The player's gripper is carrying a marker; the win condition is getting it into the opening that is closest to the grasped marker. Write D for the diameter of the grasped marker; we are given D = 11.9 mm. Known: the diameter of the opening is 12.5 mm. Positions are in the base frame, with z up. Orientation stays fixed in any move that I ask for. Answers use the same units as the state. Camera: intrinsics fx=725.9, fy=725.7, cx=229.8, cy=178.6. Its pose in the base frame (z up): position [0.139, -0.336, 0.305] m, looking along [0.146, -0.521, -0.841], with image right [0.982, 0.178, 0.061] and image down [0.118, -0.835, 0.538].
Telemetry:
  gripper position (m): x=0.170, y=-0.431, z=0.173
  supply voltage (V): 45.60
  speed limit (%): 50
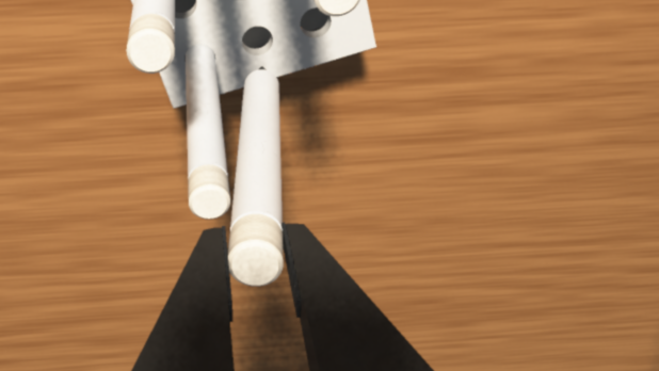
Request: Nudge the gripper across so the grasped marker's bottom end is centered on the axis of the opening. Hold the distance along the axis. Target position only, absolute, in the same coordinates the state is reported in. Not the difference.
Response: x=0.171, y=-0.431, z=0.173
